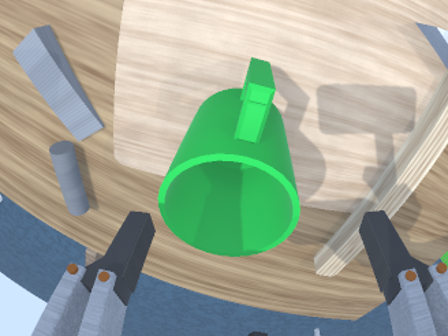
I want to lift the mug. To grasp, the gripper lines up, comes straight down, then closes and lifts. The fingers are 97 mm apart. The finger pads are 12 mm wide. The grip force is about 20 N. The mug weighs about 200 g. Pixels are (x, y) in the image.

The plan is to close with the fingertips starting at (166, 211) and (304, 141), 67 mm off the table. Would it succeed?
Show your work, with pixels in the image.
Way in: clear.
The fingers overlap it by 23 mm from their tips.
Width at the pads: 71 mm
Once gripped, the pads press on it head-on.
Weight: about 200 g
Center of mass: (236, 151), 5 mm horizontally from the middle of where it's gripped
The pads can hold that.
Answer: Yes
